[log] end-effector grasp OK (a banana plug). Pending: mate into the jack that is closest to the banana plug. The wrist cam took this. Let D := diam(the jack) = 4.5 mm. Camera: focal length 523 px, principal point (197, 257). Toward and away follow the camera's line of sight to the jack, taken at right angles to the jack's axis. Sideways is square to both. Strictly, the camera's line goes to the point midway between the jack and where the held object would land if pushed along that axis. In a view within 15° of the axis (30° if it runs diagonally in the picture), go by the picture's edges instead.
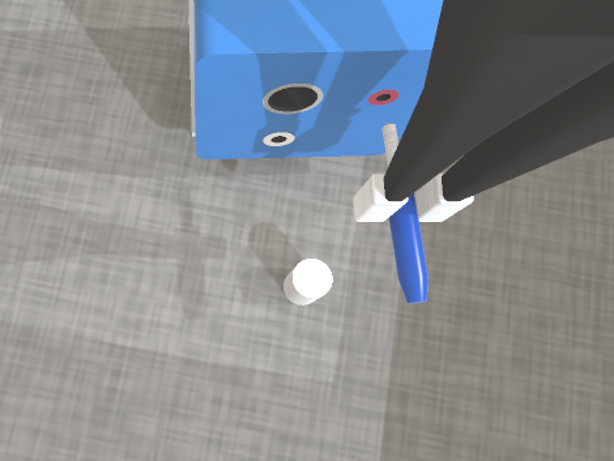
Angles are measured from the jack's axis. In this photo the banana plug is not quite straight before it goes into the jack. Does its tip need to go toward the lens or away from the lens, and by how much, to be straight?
Away from the lens, 2°
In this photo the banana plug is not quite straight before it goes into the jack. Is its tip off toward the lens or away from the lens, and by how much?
Toward the lens, 2°
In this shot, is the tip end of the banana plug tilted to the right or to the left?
It's tilted to the left.
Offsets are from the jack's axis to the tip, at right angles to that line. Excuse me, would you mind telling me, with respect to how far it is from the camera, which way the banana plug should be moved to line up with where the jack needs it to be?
Farther from the camera
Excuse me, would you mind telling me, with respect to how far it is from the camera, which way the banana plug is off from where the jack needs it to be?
Too near the camera
